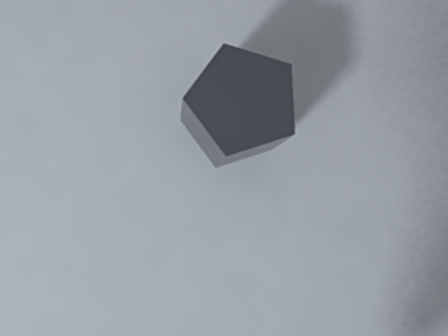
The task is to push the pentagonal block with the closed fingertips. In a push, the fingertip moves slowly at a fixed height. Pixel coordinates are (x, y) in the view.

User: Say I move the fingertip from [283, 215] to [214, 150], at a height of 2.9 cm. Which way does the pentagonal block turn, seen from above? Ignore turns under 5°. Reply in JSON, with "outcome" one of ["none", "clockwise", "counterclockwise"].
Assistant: {"outcome": "clockwise"}
